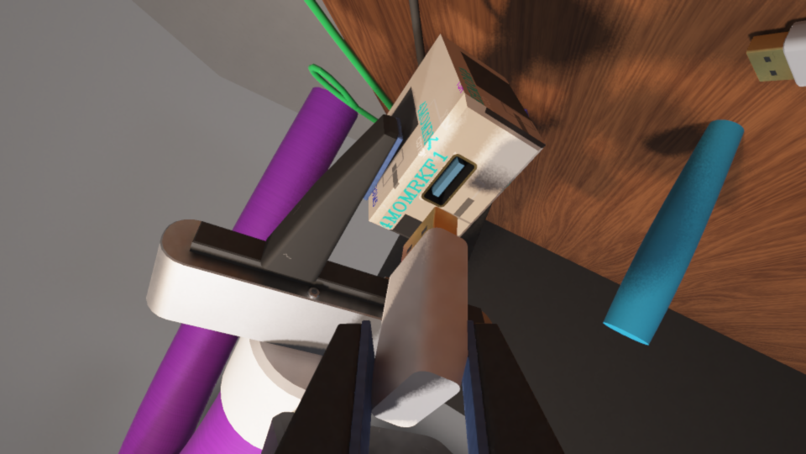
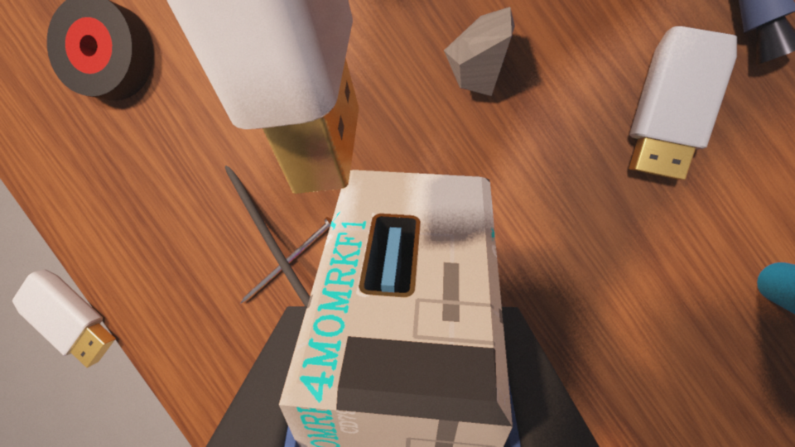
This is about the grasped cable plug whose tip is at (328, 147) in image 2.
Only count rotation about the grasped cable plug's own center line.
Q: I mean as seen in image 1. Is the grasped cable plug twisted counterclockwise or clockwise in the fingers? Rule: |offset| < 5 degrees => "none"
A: clockwise
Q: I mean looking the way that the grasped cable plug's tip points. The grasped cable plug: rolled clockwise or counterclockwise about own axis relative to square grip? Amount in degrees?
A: clockwise, 30.4 degrees
